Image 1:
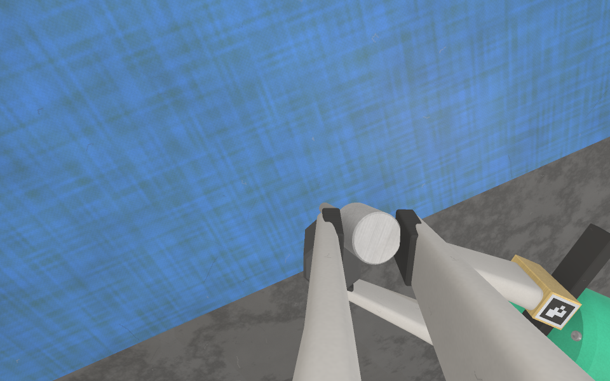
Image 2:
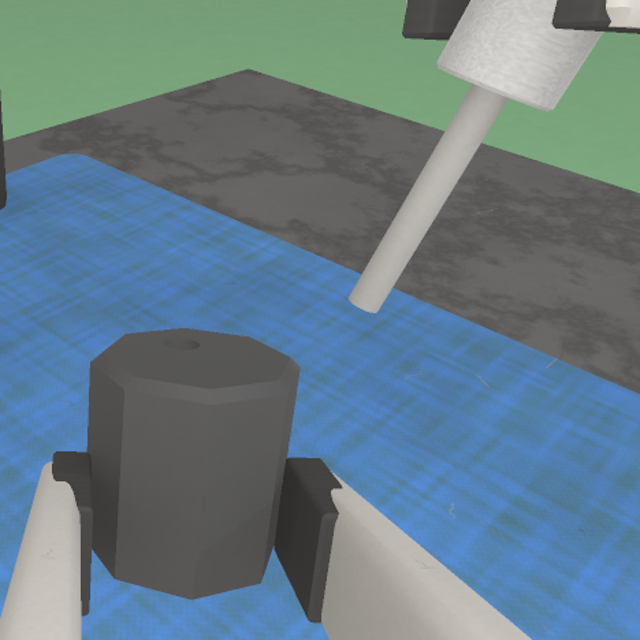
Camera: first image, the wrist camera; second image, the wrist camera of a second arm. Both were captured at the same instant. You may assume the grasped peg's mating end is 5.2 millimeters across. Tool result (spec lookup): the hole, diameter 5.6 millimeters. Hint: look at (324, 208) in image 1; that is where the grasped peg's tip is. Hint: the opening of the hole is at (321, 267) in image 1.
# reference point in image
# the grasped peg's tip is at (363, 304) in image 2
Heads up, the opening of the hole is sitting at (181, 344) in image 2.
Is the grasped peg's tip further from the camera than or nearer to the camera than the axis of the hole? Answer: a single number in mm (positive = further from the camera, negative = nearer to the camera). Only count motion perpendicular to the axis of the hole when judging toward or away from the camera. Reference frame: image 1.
-33.3

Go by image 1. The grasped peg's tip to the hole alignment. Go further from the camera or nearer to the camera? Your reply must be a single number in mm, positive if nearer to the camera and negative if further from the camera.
-33.3

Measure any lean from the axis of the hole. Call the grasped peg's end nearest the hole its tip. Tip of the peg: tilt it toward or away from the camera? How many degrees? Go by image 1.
Toward, 10.9°

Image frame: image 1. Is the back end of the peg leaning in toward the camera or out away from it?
toward

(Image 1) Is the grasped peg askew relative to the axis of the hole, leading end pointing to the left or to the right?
left

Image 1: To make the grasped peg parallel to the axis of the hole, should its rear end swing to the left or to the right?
left
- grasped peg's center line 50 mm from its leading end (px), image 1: (372, 235)
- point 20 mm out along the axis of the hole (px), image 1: (322, 291)
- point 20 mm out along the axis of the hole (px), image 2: (192, 211)
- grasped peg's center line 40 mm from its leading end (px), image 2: (512, 54)
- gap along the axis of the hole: 3.8 mm
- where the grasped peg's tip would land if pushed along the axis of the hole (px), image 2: (359, 326)
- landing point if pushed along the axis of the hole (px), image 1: (324, 205)

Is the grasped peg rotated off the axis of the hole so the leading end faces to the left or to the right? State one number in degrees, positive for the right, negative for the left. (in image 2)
-19.1

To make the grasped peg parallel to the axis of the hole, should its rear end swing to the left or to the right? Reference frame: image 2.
left
